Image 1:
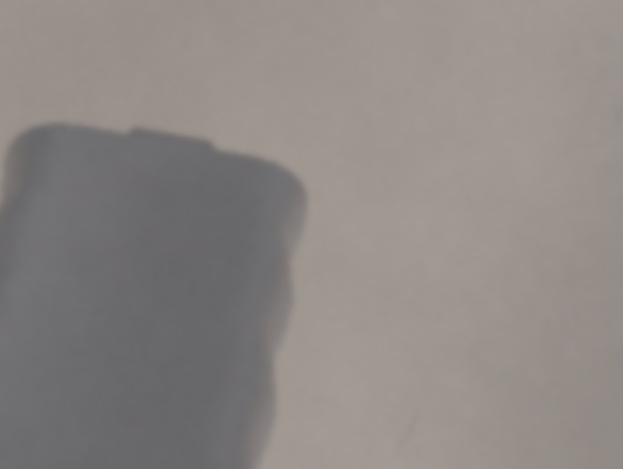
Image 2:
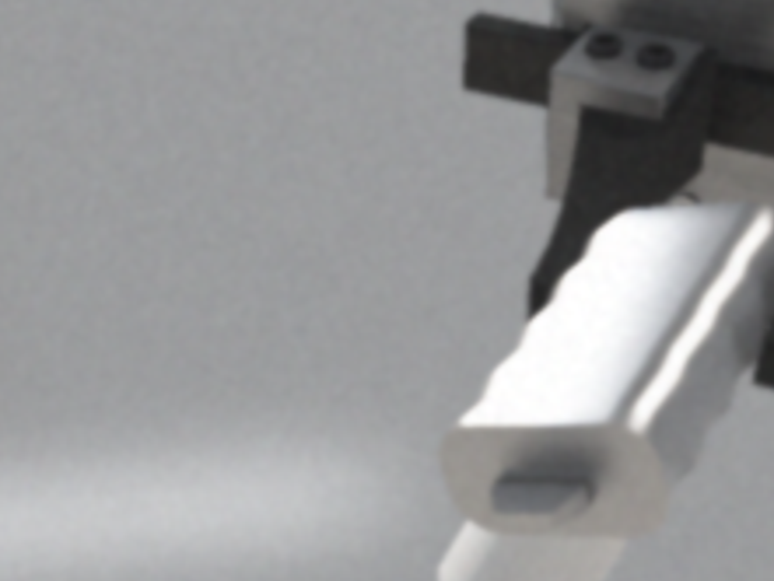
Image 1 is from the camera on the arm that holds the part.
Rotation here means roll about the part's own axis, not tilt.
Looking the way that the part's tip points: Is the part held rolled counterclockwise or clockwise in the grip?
clockwise

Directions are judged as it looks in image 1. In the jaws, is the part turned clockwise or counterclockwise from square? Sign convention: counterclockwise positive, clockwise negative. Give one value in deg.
-17.4

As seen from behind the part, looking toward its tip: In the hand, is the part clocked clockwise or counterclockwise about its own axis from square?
clockwise

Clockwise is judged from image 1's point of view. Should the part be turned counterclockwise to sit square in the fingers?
yes
